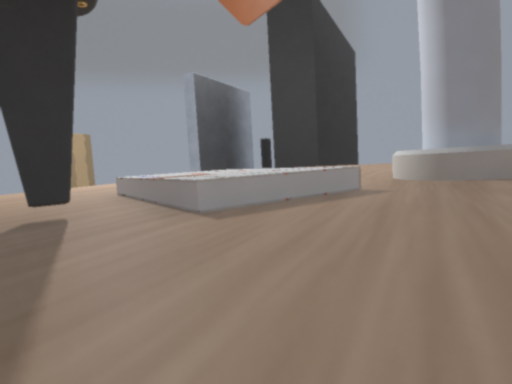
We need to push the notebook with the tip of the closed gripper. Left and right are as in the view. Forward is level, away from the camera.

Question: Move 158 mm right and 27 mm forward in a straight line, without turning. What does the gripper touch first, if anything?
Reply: The notebook
